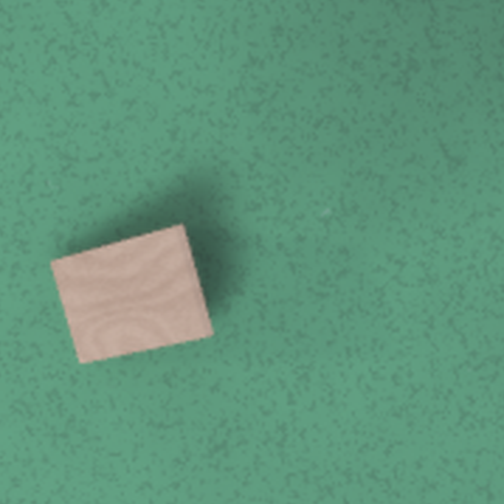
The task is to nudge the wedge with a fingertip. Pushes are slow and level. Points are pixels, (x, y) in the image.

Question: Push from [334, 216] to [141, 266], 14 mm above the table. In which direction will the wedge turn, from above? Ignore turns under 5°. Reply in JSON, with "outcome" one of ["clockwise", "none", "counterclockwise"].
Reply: {"outcome": "counterclockwise"}

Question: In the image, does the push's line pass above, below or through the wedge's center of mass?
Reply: Above it

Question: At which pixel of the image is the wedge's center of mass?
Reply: [146, 291]

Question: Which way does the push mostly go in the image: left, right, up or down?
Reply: left
